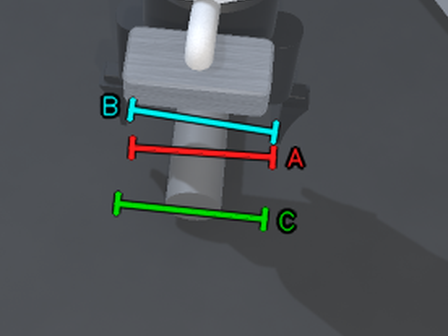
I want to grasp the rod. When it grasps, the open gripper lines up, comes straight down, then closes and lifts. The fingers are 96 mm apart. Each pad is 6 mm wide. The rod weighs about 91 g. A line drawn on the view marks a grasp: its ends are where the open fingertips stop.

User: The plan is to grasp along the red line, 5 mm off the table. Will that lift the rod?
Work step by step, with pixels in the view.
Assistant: Open fingertips: (132, 147) and (273, 157)
Way in: clear.
The fingers overlap it by 30 mm from their tips.
Width at the pads: 34 mm
Once gripped, the pads press on it head-on.
Weight: about 91 g
Center of mass: (199, 141), 1 mm horizontally from the middle of where it's gripped
The pads can hold that.
Answer: Yes
